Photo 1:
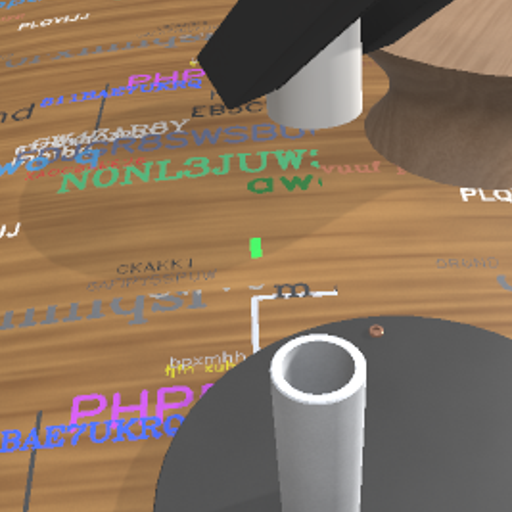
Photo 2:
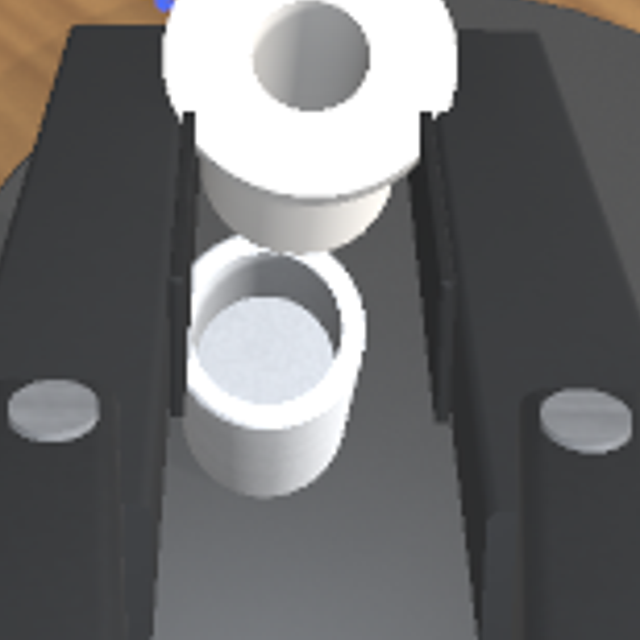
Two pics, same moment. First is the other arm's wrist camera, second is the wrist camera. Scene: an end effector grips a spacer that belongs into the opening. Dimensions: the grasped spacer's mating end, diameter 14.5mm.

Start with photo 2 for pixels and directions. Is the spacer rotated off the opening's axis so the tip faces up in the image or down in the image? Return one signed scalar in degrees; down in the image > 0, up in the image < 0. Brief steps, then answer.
Tip at [297, 161]
20 mm back along its center line: [309, 65]
If it were straight, that would be at [302, 84]
The difference has a component of 18.7 px up in the image
At about 14.29 px/mm, that's 18.7 / 14.29 = 1.3 mm
Its back end leans asin(1.3 / 20) = 4° that way, so its tip points down in the image
=> 4

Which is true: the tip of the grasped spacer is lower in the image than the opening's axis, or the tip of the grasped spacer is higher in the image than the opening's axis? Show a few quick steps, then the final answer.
Tip at [297, 161], opening at [266, 327]
Gap along the axis ≈ 56.9 mm
Pushed straight in, it lands at [286, 311]
Its miss has a component of 16.5 px up in the image
Scale that way ≈ 10.32 px/mm
Offset = 16.5 / 10.32 = 1.6 mm
=> higher

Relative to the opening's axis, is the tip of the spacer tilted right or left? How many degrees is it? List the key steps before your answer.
Tip at [297, 161]
20 mm back along its center line: [309, 65]
If it were straight, that would be at [302, 84]
The difference has a component of 6.7 px right
At about 14.89 px/mm, that's 6.7 / 14.89 = 0.4 mm
Its back end leans asin(0.4 / 20) = 1° that way, so its tip points left
=> 1° left
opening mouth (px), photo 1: [318, 366]
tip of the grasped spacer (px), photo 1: [314, 108]
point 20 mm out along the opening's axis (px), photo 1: [316, 292]
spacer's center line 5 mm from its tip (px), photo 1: [313, 79]
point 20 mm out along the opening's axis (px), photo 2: [267, 284]
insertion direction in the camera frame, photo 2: [0.01, 0.42, 0.91]
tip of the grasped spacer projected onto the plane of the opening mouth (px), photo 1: [319, 357]
